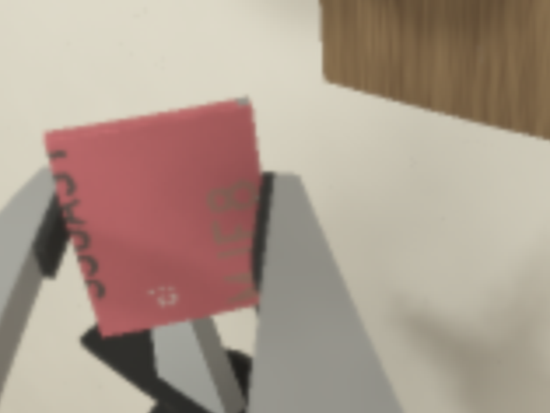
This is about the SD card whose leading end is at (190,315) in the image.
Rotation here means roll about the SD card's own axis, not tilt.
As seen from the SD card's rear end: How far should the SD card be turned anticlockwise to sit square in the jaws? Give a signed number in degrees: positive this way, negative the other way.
-20
